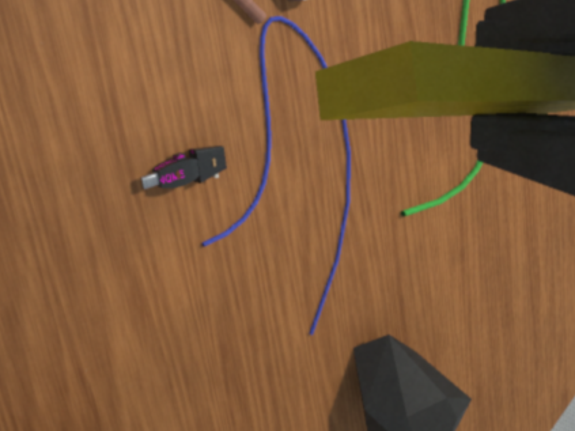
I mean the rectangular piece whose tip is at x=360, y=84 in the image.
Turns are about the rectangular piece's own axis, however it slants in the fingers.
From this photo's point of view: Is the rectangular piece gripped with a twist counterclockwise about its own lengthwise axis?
Yes
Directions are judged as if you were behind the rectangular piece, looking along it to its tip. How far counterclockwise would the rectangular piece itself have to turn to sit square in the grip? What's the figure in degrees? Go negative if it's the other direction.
12
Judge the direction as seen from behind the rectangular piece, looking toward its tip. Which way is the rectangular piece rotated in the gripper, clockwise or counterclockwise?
Clockwise
